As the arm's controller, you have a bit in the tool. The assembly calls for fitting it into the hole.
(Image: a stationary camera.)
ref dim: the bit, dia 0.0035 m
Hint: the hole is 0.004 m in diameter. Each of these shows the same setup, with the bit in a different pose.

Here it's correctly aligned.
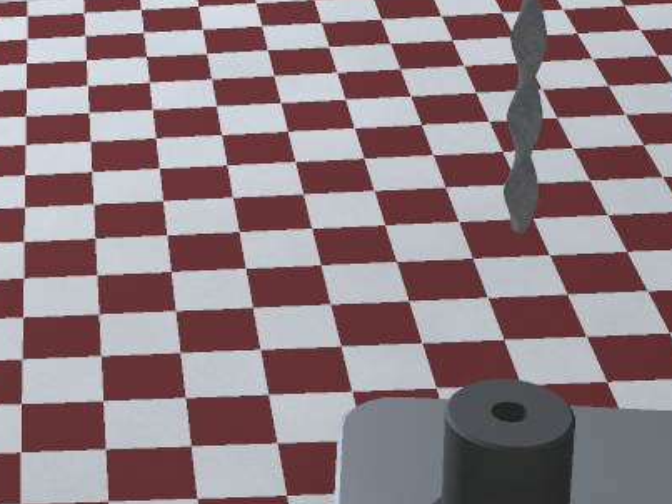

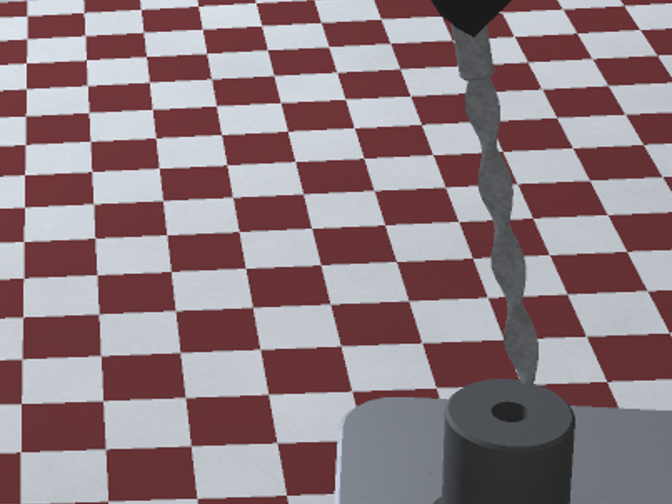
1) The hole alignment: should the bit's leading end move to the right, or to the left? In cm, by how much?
left, 0.16 cm
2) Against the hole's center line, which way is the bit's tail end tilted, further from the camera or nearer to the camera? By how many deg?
further, 12°
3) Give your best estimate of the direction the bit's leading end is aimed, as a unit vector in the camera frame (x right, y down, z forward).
[0.21, 0.96, 0.18]
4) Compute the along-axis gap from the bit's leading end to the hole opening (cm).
0.67 cm
